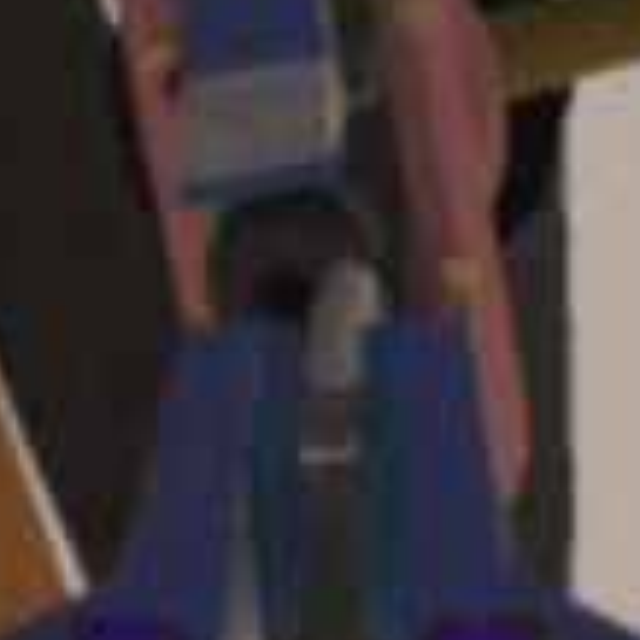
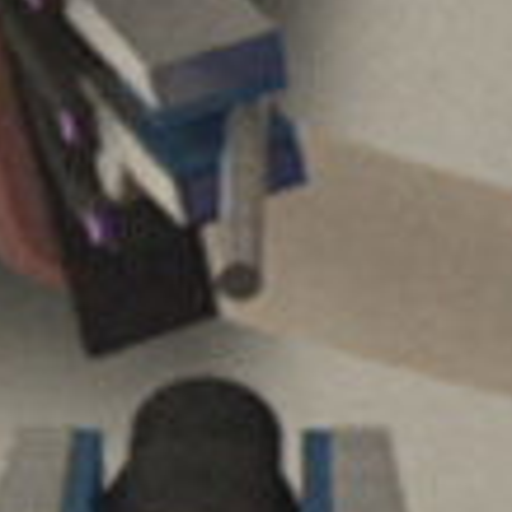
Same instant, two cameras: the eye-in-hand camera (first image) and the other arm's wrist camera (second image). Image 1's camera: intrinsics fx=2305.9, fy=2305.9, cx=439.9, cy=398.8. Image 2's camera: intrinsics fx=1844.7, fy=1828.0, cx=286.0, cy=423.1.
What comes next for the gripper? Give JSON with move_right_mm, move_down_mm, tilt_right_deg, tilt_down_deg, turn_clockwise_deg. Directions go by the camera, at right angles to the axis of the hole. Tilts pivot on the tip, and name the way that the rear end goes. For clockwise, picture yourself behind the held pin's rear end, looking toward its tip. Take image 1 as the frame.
{"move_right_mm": -6.6, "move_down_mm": 4.1, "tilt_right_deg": 0, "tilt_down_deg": 0, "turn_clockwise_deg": 0}
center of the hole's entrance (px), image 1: (284, 294)
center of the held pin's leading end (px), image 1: (348, 287)
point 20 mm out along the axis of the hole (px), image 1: (270, 342)
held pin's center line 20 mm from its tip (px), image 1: (340, 338)
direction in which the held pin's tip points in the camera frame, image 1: [-0.01, -0.24, 0.97]
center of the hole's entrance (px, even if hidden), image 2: (206, 440)
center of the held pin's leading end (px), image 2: (239, 281)
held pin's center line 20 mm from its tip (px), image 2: (243, 189)
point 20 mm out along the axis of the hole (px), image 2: (213, 328)
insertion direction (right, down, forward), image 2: [0.00, 0.56, -0.83]
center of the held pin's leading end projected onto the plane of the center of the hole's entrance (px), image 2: (235, 374)
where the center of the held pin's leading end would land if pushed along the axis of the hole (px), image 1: (354, 251)
